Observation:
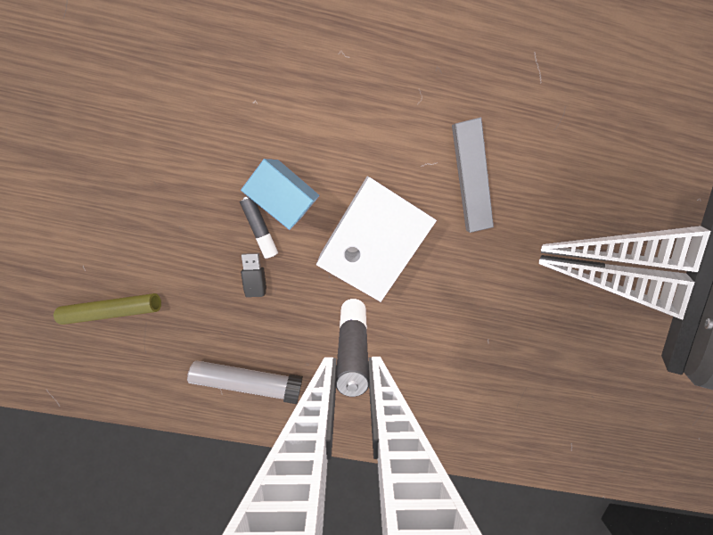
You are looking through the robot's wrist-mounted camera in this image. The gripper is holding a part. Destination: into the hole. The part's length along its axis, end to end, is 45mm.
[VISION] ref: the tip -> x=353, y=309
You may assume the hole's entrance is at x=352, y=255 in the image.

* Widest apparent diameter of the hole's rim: 16 px
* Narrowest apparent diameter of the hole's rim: 16 px
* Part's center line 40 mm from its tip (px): x=352, y=375
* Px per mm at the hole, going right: 1.5
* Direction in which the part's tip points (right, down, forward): [0.00, -0.41, 0.91]

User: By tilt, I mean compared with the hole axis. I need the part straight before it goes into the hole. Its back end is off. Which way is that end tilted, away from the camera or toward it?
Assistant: Away from the camera.
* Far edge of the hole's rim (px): x=352, y=262
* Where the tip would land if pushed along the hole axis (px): x=353, y=257
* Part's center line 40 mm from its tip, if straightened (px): x=353, y=362

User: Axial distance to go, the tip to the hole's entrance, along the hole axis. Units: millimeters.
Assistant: Can't tell exactly when looking along the axis: roughly 78 to 101 mm. A look from the side would help.
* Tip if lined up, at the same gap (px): x=351, y=305
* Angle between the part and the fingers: 1 degree
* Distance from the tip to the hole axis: 1.8 mm
